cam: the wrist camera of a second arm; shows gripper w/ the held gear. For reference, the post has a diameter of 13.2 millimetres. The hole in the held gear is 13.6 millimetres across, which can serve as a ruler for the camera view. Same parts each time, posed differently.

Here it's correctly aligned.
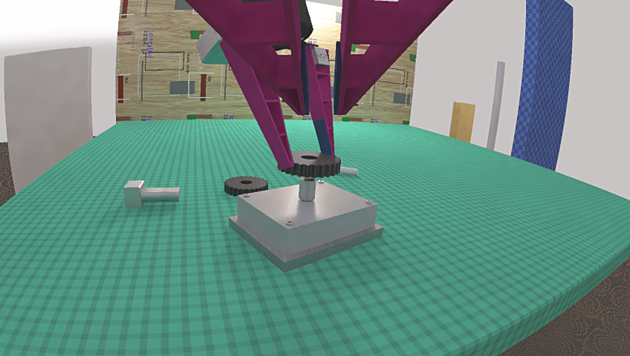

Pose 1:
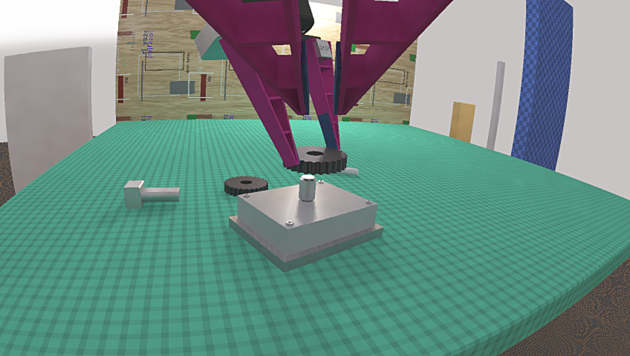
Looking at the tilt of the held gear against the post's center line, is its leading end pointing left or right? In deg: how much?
right, 2 deg
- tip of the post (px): (308, 176)
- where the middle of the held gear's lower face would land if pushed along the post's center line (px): (313, 178)

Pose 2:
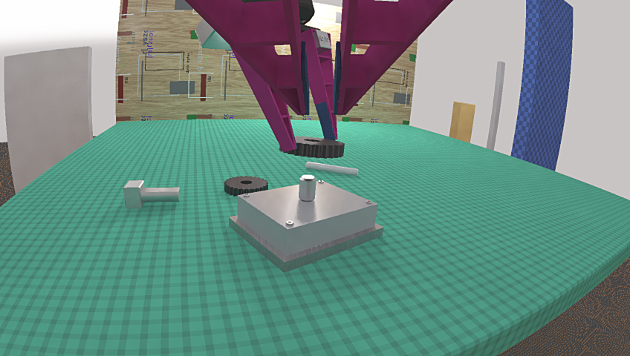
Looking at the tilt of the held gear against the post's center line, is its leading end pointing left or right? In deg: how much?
left, 1 deg
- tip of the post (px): (308, 176)
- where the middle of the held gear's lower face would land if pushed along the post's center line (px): (309, 177)
